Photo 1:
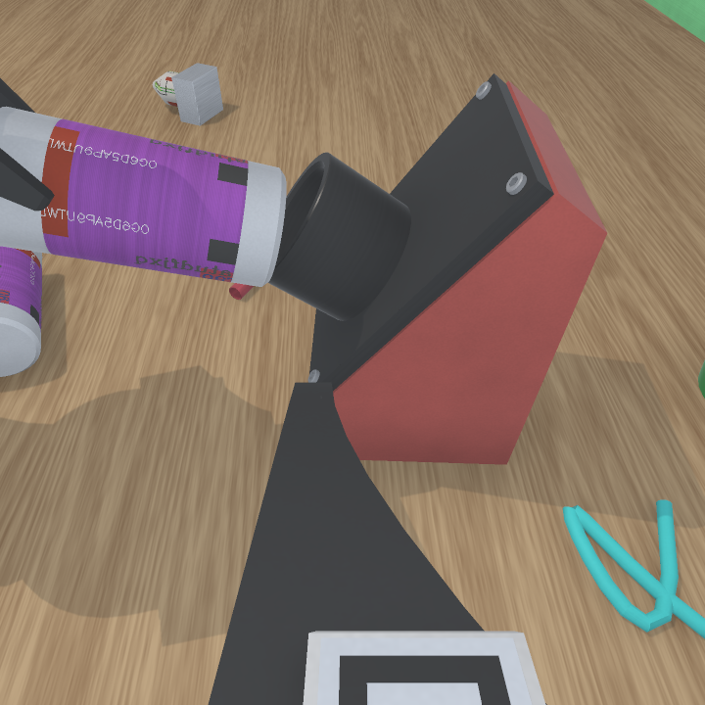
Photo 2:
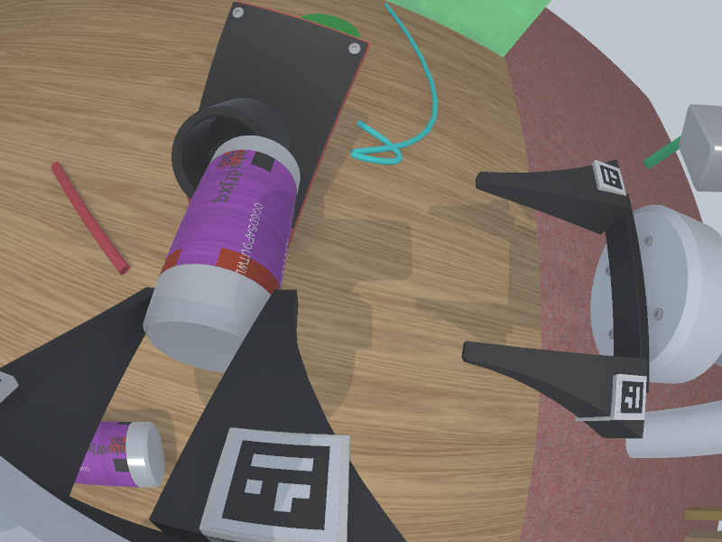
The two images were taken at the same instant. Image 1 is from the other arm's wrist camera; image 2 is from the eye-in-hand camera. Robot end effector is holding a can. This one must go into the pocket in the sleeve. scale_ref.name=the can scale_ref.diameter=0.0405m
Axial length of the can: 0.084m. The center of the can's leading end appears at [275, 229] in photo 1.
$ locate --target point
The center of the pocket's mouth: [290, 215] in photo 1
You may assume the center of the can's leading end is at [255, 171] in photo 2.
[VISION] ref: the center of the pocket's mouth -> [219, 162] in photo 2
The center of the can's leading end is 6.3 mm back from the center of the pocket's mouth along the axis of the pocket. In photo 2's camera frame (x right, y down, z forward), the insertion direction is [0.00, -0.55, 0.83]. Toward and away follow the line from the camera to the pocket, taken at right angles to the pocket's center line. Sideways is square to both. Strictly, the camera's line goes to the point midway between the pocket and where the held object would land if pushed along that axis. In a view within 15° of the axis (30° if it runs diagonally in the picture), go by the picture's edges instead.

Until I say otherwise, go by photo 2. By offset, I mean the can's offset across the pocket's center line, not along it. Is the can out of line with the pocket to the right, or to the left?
right
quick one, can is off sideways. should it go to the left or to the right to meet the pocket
to the left
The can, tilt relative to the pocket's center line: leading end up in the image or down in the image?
up
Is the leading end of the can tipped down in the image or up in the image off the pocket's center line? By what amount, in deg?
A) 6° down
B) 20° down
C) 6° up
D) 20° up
D
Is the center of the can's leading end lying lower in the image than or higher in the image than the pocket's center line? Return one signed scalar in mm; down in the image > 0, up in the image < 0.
4.1
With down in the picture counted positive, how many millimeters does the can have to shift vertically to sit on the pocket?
-4.1 mm
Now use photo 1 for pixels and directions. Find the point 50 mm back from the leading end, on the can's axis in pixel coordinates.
[119, 200]
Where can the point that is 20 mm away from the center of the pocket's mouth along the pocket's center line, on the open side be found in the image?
[243, 186]
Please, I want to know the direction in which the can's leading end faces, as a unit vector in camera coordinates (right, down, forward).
[0.95, 0.12, 0.29]
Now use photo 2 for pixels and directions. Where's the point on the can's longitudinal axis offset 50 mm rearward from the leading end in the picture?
[227, 260]
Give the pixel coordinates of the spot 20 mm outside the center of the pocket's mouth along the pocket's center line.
[202, 175]
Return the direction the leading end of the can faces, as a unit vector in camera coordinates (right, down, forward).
[-0.01, -0.80, 0.60]
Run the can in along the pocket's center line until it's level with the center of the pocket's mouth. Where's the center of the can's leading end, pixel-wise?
[259, 167]
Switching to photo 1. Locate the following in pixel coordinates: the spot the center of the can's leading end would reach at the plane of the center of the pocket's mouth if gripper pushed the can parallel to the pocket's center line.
[290, 238]
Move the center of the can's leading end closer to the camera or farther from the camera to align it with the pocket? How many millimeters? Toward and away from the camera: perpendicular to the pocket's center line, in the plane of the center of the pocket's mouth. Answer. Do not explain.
farther, 18.3 mm
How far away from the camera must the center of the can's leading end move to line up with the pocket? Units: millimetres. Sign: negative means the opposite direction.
18.3
